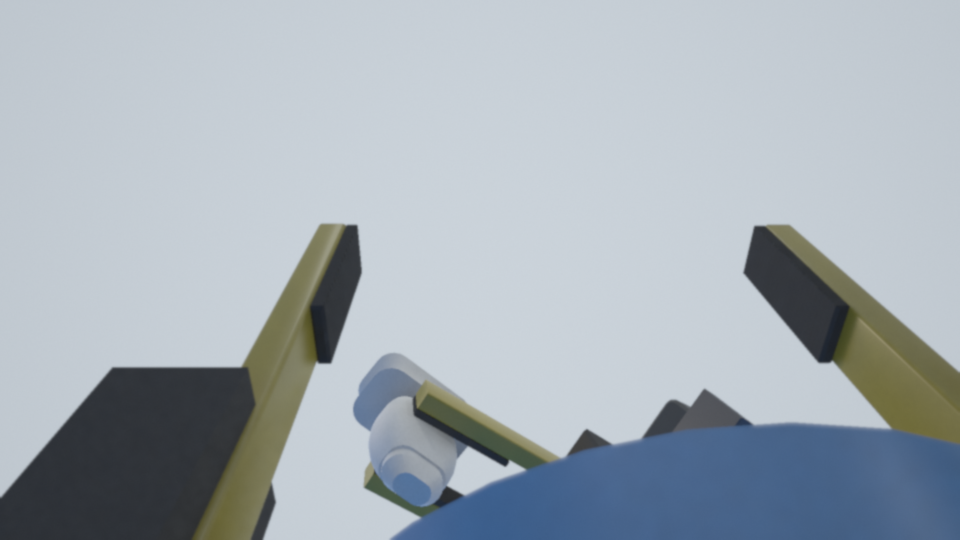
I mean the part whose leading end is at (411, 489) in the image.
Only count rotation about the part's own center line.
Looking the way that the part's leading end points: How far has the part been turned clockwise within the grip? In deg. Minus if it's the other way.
-5
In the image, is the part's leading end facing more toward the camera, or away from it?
Toward
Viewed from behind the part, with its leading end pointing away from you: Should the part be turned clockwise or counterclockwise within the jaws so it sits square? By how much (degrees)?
Clockwise, 5°
